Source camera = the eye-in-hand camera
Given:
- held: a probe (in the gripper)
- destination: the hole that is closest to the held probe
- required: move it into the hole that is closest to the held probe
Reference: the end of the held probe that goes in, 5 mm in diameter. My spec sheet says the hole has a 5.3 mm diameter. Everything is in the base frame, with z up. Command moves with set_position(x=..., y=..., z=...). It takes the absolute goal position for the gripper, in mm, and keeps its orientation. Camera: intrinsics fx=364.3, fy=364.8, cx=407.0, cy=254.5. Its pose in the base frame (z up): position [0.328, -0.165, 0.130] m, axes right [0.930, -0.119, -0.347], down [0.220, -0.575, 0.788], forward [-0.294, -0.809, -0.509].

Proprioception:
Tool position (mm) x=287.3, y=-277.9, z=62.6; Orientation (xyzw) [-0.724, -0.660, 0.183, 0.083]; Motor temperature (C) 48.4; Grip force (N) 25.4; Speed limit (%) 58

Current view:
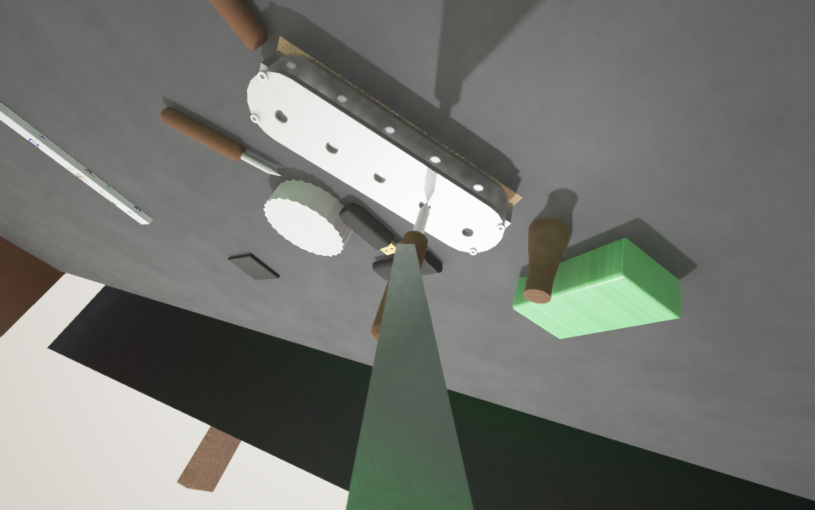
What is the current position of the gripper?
x=287.3, y=-277.9, z=62.6
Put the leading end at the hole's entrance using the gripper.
set_position(x=286.0, y=-280.1, z=62.9)
